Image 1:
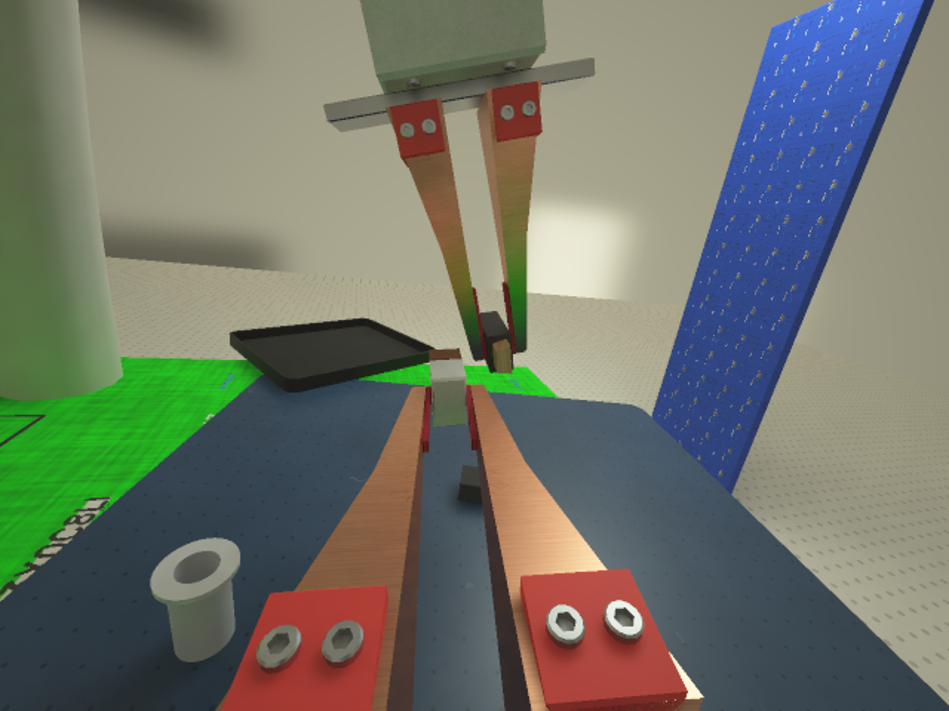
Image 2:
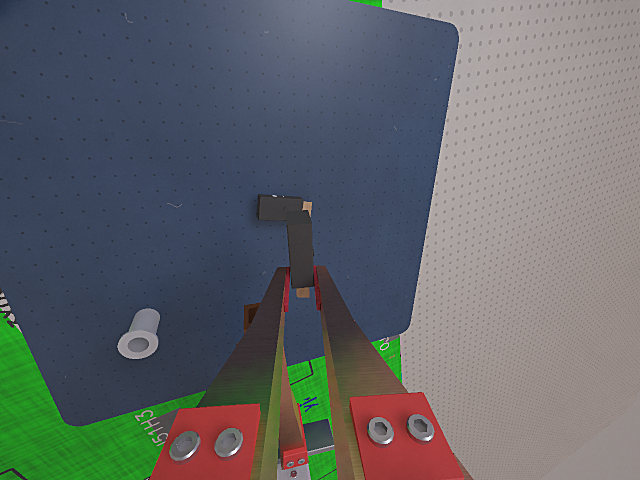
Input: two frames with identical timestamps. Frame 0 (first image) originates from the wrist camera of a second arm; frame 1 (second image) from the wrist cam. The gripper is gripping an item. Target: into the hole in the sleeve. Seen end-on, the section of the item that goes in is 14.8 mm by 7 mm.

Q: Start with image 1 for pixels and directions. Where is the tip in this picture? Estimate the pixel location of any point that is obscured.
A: (504, 361)

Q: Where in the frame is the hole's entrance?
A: (445, 371)

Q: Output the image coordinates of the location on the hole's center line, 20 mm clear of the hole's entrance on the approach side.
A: (442, 352)

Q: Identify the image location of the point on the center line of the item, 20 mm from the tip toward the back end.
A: (496, 345)

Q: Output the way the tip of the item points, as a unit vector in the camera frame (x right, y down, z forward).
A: [0.12, 0.39, -0.91]

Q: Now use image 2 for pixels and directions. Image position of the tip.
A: (302, 290)

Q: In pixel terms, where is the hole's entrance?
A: (255, 314)

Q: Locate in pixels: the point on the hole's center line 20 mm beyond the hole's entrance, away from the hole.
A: (250, 286)

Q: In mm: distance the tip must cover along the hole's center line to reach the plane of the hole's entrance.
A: 10.3 mm

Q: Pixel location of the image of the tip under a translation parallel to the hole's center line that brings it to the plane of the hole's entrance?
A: (303, 304)

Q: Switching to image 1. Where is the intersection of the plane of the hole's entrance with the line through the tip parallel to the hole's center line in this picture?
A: (508, 371)

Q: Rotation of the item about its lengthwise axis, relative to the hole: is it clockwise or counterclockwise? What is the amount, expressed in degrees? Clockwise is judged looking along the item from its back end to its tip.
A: 6° clockwise

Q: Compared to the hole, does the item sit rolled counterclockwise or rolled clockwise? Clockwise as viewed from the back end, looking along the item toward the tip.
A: clockwise

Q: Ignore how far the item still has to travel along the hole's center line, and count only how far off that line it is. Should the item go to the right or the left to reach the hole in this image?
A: The left

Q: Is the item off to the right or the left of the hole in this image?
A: The right

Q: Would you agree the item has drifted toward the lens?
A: No
